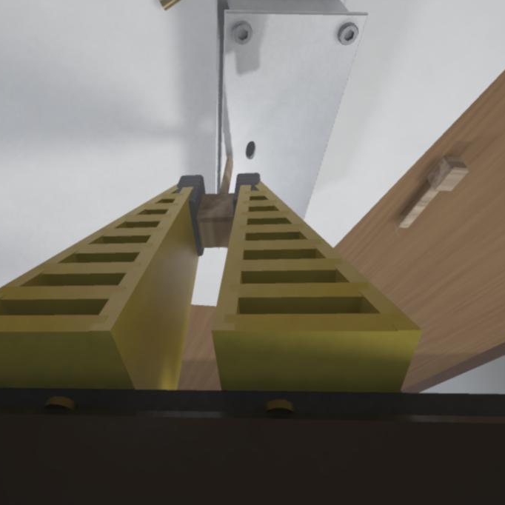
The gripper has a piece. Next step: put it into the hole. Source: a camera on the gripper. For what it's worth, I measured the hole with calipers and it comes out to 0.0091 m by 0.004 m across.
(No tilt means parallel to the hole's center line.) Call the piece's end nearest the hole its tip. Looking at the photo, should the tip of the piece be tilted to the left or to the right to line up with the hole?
To the left.
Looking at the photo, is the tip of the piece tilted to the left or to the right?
To the right.
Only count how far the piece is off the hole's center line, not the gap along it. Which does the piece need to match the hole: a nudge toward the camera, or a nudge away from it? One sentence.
It needs a nudge toward the camera.
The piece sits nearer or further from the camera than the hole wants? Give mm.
Further, 2.7 mm.
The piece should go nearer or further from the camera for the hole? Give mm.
Nearer, 2.7 mm.
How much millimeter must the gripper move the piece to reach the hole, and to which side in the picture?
9.7 mm to the right
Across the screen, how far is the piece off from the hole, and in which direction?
9.7 mm to the left
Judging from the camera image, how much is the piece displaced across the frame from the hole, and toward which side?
9.7 mm toward the left
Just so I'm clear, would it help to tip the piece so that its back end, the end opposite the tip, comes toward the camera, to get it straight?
No
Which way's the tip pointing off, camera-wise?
Away from the camera.
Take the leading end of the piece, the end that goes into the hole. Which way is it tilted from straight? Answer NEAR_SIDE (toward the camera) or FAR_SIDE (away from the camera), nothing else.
FAR_SIDE
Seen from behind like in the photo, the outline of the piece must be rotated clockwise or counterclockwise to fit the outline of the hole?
clockwise
